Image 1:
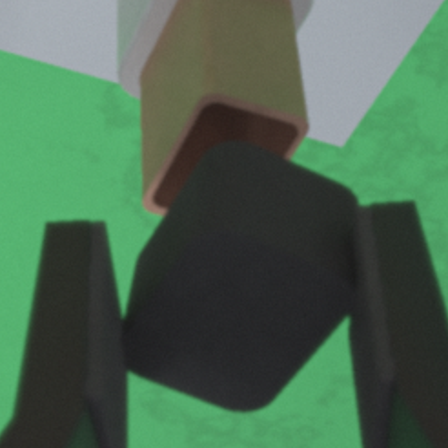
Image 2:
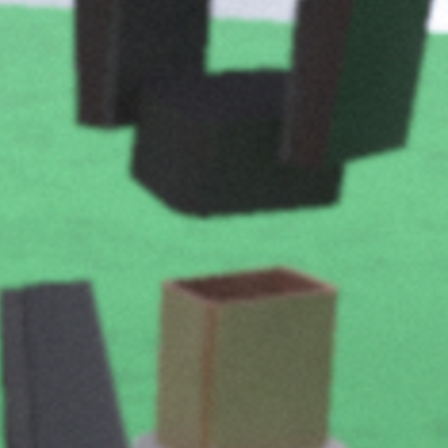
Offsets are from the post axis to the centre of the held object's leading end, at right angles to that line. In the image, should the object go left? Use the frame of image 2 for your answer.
No

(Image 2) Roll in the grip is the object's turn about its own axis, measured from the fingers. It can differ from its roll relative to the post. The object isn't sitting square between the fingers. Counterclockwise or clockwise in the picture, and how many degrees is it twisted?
Clockwise, 29°

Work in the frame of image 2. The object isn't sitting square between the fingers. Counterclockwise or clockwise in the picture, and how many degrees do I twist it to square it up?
Counterclockwise, 29°

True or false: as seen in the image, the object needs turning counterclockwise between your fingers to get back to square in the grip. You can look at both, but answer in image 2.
True

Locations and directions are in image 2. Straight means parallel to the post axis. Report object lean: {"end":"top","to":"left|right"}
{"end":"top","to":"right"}

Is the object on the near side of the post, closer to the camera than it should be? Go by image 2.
Yes

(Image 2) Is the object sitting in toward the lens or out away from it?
in

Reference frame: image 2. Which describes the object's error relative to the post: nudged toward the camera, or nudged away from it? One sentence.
It's nudged toward the camera.

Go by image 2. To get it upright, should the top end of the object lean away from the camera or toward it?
away

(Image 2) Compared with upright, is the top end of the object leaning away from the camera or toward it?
toward

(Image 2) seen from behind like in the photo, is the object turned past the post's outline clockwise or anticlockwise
clockwise
